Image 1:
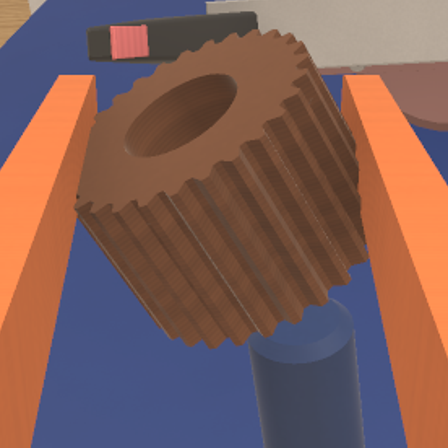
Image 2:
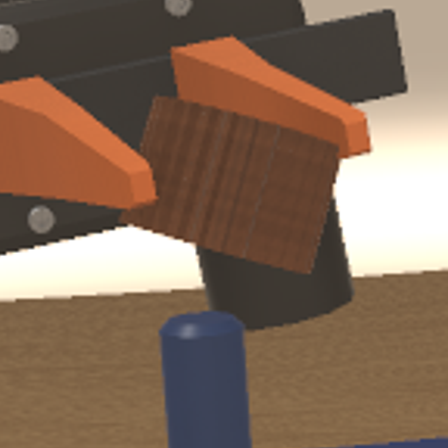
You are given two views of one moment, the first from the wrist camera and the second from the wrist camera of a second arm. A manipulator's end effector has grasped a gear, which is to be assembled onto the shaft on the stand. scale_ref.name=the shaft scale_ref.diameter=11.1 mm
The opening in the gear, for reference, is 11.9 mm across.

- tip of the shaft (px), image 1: x=298, y=317
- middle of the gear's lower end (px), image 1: x=263, y=246
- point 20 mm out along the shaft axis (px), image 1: x=277, y=148
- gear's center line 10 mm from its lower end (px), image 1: x=216, y=171
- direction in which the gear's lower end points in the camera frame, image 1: [0.47, 0.76, 0.45]
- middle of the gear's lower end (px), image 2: x=214, y=248
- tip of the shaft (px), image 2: x=200, y=318
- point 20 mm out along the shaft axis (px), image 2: x=190, y=167
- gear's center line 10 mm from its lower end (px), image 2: x=235, y=174
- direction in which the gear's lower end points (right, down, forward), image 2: [-0.26, 0.96, -0.12]
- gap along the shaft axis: 9 mm
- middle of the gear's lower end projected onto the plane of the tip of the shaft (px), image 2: x=219, y=316
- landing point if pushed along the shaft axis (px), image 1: x=273, y=319
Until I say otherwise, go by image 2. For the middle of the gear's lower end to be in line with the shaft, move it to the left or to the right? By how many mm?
2 mm left
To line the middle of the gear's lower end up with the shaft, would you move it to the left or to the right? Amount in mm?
2 mm left
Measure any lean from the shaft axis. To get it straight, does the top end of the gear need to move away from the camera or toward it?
Toward
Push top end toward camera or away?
toward
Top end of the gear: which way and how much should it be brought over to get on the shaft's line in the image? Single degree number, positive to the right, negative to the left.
-19°
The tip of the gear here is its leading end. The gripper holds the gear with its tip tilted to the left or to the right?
The tip is tilted to the left.
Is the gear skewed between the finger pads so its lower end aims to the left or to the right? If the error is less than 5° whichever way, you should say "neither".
left
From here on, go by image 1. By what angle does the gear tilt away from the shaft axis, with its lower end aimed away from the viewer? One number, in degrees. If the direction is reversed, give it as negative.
+2
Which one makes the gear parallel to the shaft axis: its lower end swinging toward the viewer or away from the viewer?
toward
